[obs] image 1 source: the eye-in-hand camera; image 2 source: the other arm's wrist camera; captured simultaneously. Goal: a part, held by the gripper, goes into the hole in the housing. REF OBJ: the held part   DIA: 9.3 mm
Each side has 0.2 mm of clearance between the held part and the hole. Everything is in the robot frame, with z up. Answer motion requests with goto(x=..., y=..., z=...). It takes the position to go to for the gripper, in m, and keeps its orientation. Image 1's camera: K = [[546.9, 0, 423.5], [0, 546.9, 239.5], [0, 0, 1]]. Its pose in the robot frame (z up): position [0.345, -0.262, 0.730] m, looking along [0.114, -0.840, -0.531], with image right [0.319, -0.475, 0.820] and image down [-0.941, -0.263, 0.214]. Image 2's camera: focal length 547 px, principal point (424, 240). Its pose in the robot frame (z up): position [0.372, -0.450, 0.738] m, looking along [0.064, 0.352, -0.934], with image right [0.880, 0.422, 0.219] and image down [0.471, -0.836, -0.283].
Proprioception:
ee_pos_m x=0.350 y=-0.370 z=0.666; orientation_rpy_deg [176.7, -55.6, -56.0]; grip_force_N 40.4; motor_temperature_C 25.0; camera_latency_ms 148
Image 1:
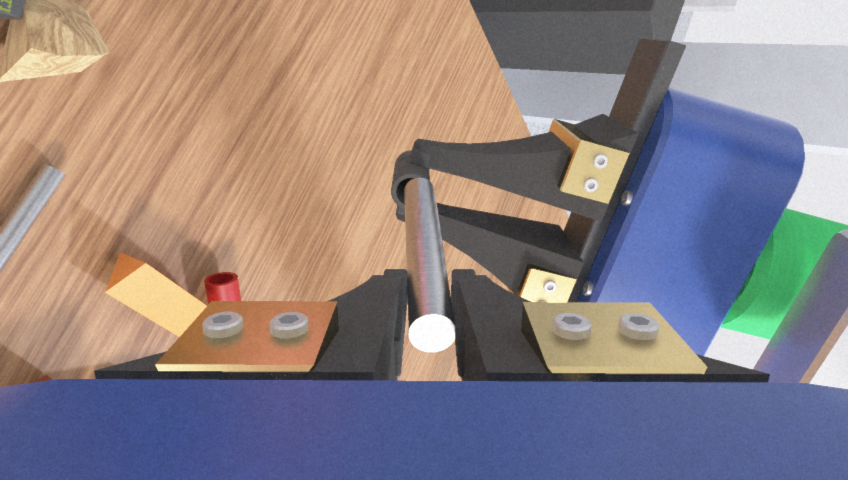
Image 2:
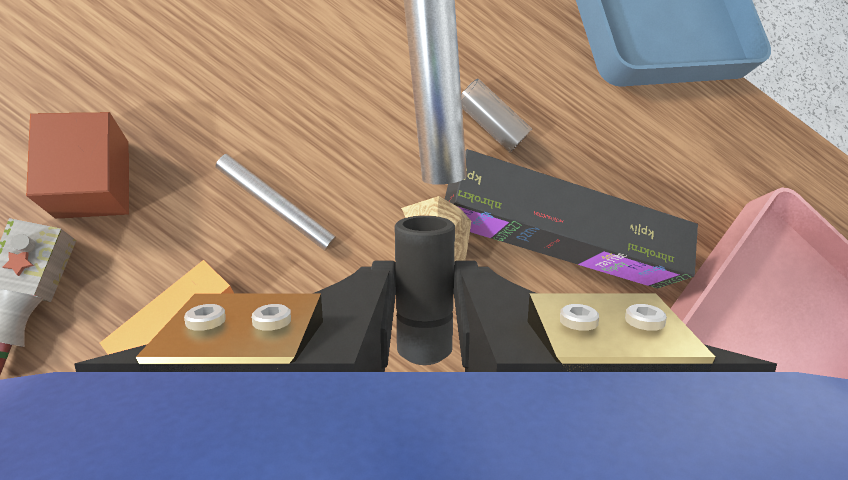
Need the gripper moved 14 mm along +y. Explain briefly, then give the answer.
Now at x=0.350 y=-0.370 z=0.666
Move by x=0.000 y=0.014 z=0.000
x: 0.350 + 0.000 = 0.350
y: -0.370 + 0.014 = -0.356
z: 0.666 + 0.000 = 0.666
Final answer: goto(x=0.350, y=-0.356, z=0.666)
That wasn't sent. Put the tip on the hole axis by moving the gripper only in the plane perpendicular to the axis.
goto(x=0.346, y=-0.371, z=0.664)
